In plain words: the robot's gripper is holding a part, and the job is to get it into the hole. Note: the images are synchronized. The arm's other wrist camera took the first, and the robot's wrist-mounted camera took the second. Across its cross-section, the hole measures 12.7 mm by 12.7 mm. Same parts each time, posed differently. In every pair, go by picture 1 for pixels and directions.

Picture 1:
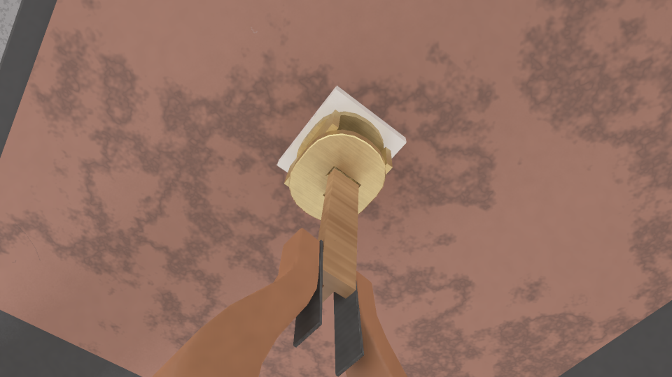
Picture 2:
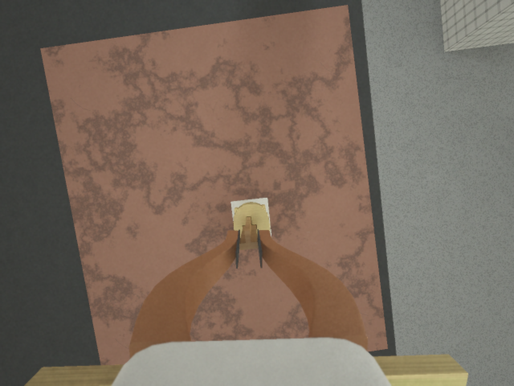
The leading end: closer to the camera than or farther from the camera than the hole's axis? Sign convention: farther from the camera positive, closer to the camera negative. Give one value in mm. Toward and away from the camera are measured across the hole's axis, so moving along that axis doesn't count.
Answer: 0.0
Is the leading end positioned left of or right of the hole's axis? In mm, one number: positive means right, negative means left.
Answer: 0.0

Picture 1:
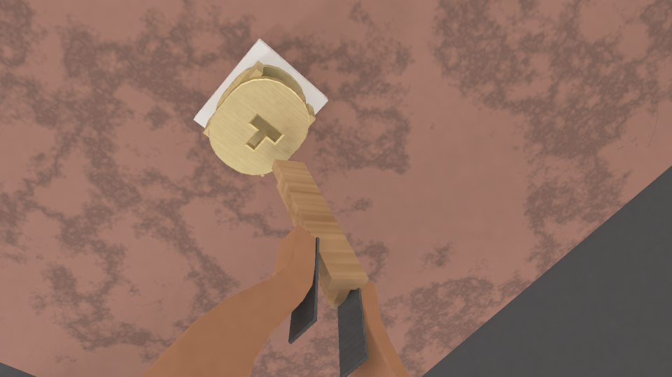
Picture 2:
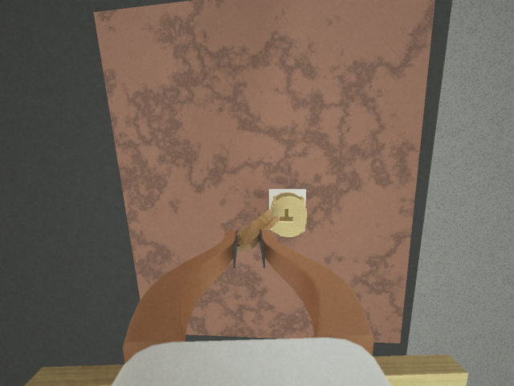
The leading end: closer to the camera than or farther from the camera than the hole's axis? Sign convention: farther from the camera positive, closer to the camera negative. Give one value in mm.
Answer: +11.4
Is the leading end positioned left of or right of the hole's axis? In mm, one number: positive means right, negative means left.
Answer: +10.2

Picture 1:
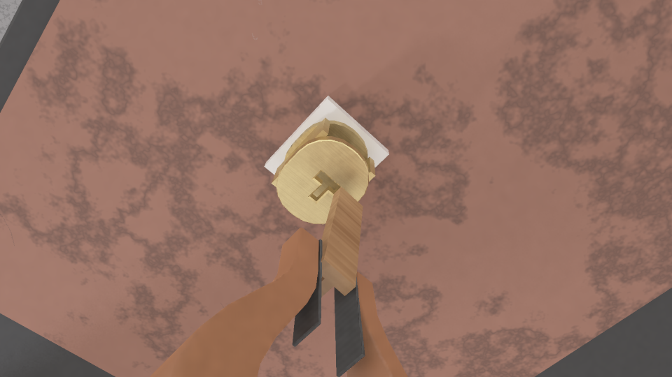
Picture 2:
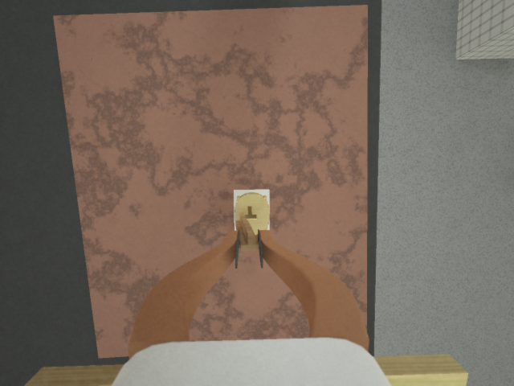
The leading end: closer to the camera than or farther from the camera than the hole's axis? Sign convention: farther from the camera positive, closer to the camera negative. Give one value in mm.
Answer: +1.9
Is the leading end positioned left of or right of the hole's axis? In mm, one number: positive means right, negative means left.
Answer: +9.0
